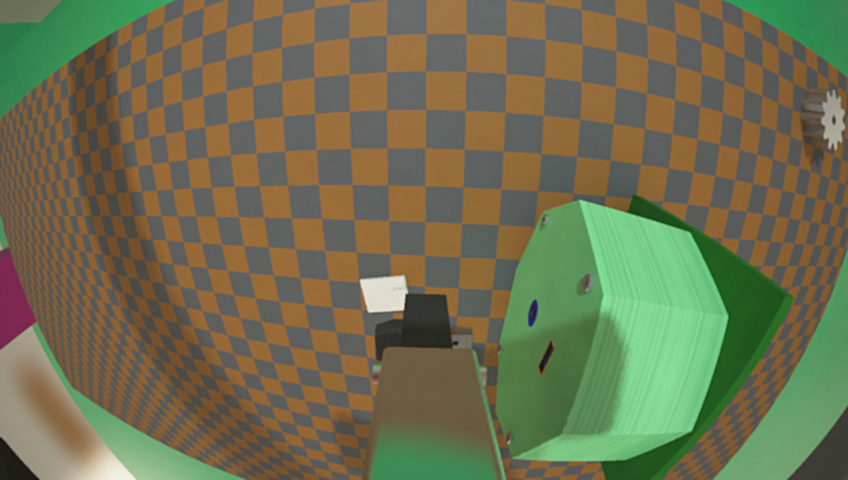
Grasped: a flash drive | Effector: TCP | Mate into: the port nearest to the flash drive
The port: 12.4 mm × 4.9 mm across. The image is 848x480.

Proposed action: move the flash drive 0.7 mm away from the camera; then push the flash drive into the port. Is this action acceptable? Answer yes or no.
No. Swing the flash drive's back end 10° up in the image, pivoting on its tip. Then make that move, and slide it straight in.
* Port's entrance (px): (546, 357)
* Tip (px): (471, 345)
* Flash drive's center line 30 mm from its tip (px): (381, 342)
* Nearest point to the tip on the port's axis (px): (470, 346)
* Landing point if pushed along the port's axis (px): (547, 356)
